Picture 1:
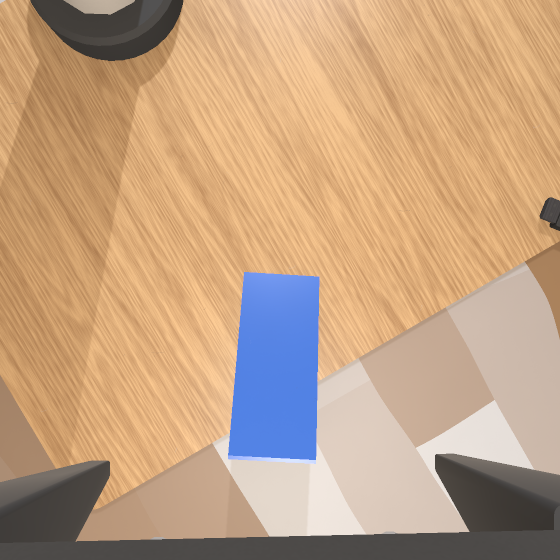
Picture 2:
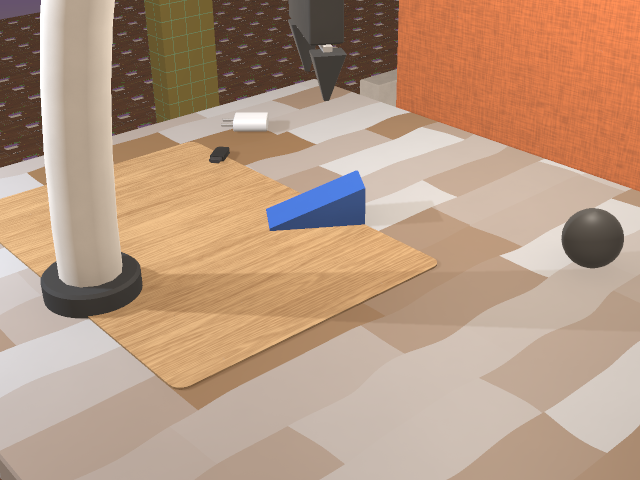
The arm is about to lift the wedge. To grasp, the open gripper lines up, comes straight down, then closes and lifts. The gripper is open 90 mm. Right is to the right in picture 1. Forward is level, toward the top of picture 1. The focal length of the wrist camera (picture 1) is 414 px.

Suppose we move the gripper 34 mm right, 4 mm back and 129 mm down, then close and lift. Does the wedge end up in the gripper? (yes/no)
no

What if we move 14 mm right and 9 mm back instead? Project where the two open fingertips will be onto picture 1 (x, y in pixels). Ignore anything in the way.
(163, 499) and (486, 492)
